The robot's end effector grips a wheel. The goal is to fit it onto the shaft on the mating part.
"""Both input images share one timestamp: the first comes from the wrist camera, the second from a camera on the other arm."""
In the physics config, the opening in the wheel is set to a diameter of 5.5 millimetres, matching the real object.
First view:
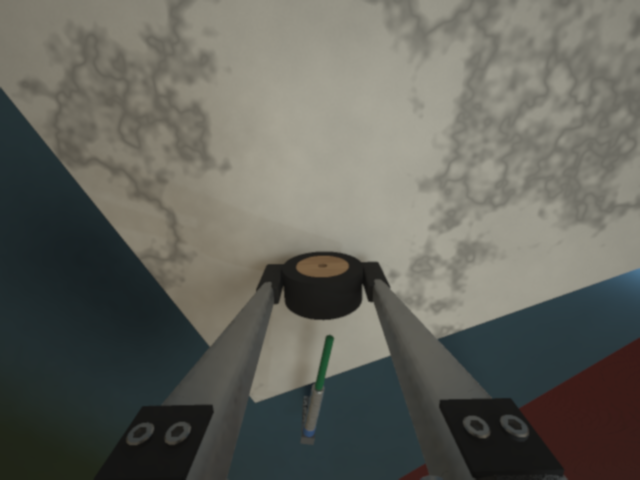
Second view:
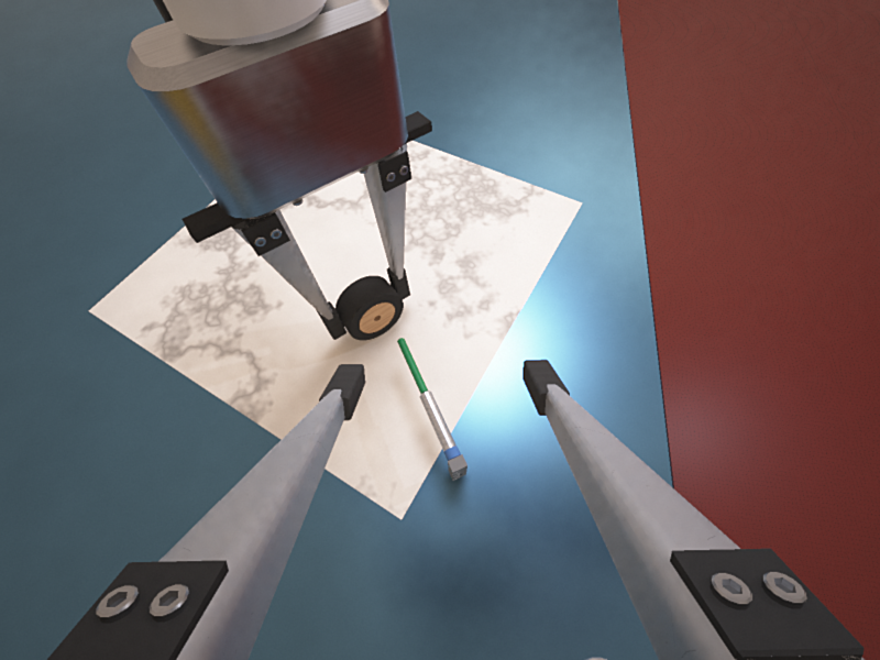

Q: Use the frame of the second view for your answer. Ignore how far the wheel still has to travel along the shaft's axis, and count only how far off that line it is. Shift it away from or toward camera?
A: Toward
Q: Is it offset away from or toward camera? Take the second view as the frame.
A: Away
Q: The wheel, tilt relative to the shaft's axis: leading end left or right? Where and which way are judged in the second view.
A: Right
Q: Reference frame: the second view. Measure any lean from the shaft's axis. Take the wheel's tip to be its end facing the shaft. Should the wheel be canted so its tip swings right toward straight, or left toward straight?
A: Left
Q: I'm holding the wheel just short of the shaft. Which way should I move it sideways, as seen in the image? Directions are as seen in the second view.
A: Right.
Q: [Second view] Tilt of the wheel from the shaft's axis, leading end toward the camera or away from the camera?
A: Toward
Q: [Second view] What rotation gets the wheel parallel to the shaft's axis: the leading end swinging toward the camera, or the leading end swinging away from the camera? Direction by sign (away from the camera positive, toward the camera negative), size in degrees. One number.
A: 4
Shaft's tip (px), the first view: (330, 336)
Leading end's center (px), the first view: (323, 298)
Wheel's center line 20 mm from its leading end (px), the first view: (322, 266)
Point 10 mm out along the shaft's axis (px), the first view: (333, 323)
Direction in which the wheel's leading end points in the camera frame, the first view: [0.03, 0.95, 0.32]
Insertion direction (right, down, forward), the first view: [-0.17, 0.91, 0.38]
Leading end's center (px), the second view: (377, 318)
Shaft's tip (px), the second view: (400, 339)
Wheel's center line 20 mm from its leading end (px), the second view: (363, 300)
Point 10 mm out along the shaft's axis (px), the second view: (395, 327)
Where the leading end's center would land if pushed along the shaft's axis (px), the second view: (389, 346)
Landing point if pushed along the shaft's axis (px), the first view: (316, 331)
